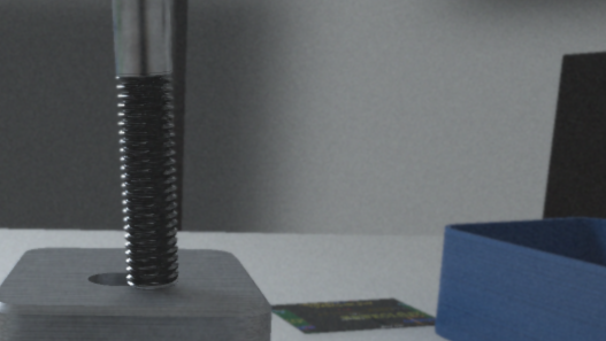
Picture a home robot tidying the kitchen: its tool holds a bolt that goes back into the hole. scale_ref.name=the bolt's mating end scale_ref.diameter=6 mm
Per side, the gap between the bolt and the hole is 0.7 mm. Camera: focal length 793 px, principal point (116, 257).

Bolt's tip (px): (153, 282)
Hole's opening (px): (119, 279)
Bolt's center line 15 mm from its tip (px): (147, 148)
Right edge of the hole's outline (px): (151, 279)
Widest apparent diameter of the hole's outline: 64 px
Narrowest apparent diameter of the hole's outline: 14 px
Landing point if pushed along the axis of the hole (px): (153, 286)
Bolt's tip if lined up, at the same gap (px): (119, 274)

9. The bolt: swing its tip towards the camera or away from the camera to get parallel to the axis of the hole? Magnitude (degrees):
Towards, 6°

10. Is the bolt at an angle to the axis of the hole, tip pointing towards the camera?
No

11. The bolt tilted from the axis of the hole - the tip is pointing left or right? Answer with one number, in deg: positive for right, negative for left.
3

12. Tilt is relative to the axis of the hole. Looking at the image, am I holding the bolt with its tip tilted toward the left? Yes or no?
No

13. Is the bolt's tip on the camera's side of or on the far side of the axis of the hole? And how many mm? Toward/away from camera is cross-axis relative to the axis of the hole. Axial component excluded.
Camera's side, 4 mm

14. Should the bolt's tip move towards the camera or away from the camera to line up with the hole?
Away
